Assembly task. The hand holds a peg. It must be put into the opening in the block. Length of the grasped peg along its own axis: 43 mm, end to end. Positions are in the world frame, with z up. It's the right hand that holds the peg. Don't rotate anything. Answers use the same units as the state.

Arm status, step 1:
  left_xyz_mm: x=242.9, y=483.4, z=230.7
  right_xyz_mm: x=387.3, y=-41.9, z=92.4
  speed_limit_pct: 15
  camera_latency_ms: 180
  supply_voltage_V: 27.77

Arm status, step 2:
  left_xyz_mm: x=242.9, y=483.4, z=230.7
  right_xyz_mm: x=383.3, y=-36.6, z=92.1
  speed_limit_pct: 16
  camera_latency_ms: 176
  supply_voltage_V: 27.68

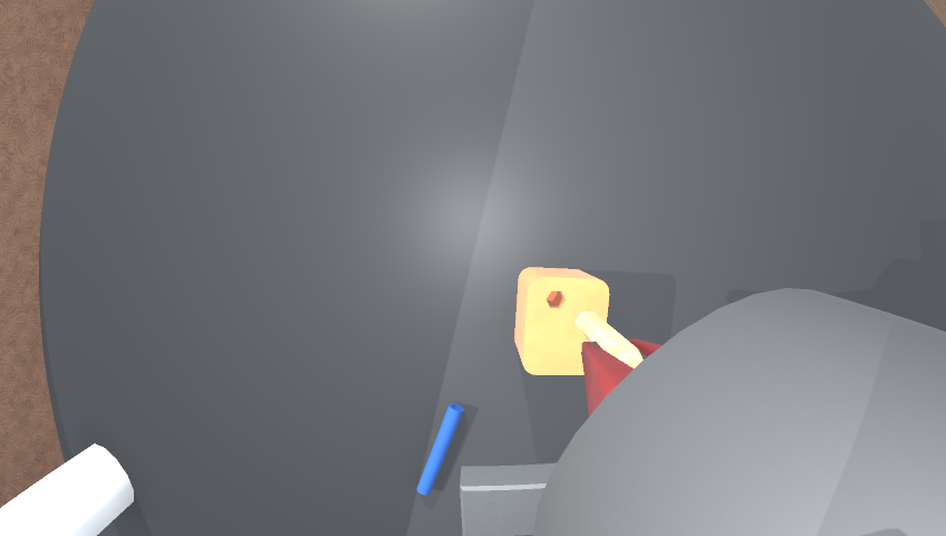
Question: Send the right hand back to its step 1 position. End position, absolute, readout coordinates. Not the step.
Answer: x=387.3, y=-41.9, z=92.4
